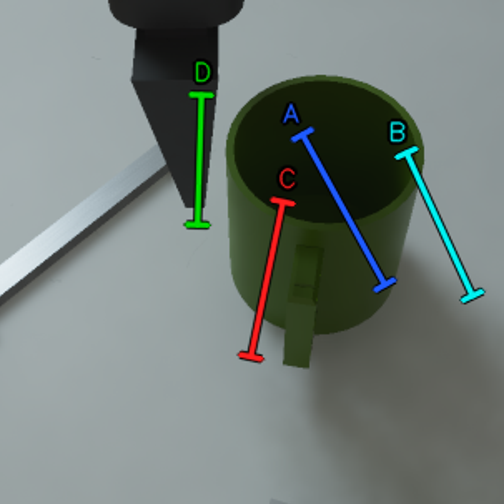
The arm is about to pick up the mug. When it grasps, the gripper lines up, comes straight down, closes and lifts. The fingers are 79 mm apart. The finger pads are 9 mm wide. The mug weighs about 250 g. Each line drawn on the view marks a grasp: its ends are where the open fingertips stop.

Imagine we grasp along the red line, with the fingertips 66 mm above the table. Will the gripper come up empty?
No.
